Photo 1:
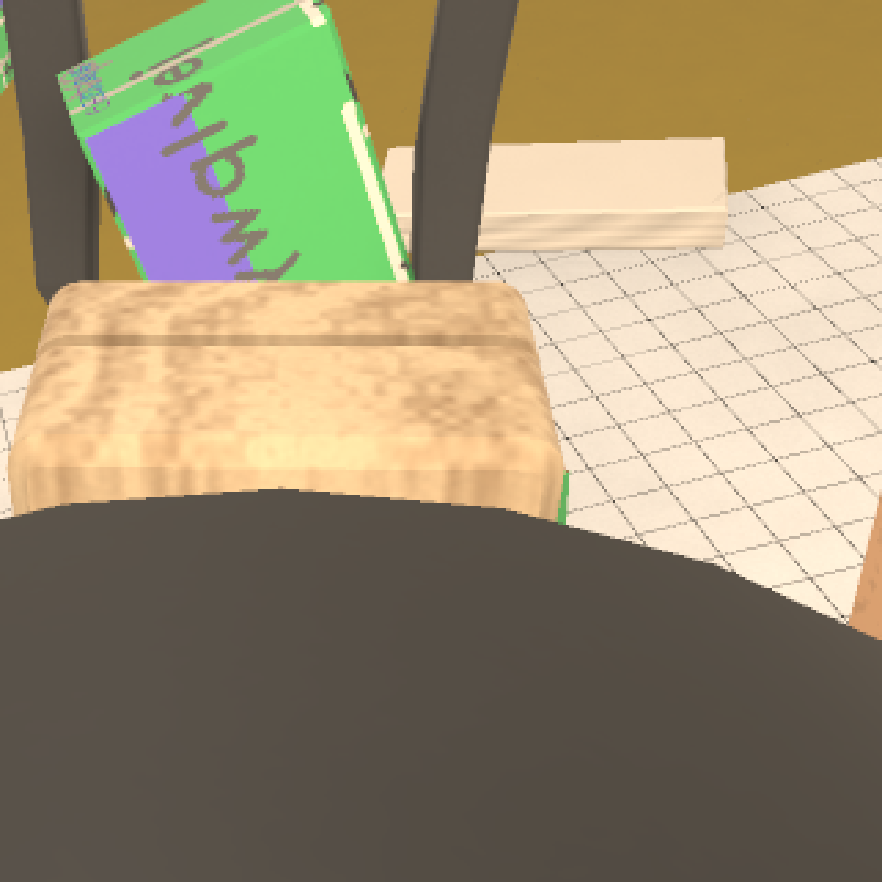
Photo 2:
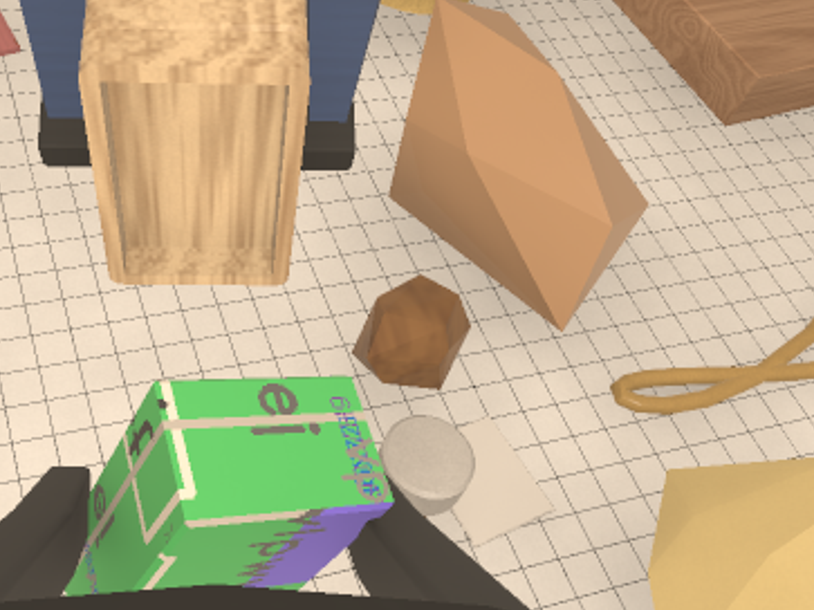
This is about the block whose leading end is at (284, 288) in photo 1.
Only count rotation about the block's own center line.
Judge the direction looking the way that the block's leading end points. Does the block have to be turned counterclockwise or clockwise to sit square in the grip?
Counterclockwise
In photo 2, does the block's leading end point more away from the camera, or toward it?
Away
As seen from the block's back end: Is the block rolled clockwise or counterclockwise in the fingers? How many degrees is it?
20° clockwise
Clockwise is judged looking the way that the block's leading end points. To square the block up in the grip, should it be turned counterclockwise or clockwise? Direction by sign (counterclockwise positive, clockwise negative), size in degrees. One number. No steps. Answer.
20
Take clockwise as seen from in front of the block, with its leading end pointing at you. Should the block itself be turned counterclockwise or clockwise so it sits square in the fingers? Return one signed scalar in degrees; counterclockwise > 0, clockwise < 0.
-20
